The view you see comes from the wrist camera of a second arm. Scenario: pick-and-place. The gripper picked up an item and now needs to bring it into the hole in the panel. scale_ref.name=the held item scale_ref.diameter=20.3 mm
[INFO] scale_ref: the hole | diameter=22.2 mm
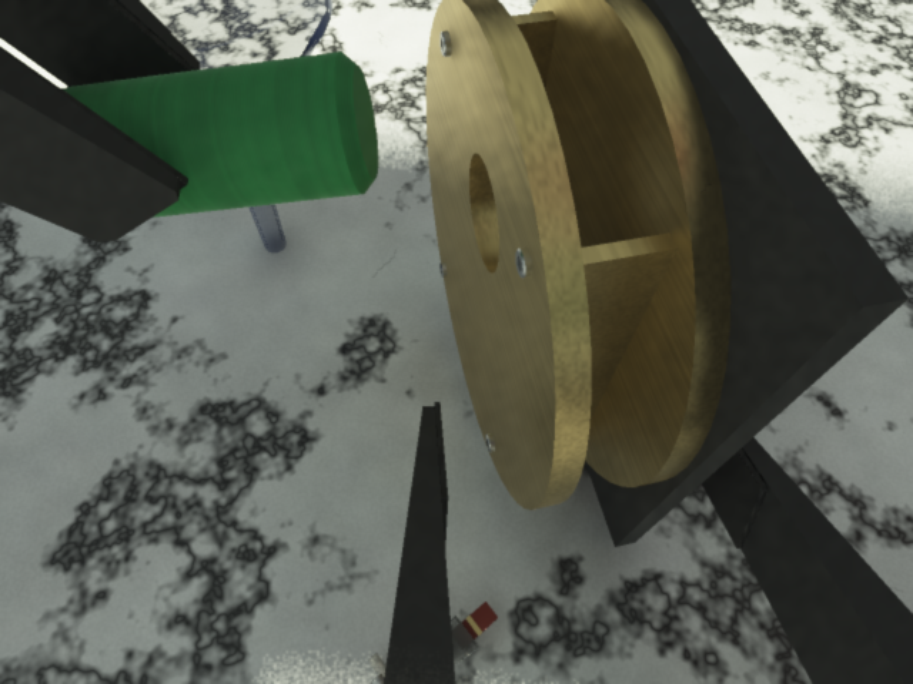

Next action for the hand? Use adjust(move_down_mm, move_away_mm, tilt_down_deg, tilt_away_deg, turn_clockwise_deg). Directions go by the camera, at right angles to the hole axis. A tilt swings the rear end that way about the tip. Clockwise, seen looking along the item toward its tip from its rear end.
adjust(17.1, 17.1, 2, -13, 0)
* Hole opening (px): (483, 214)
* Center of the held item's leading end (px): (366, 123)
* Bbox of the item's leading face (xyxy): [352, 64, 378, 179]
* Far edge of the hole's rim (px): (471, 212)
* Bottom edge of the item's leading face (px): (374, 179)
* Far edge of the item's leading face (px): (376, 127)
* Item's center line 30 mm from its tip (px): (174, 146)
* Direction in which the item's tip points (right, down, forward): [0.99, -0.09, -0.08]
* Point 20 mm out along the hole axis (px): (376, 231)
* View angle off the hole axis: 78°
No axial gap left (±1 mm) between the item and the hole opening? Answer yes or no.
No
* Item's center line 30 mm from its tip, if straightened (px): (158, 151)
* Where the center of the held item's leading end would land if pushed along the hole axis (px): (493, 106)
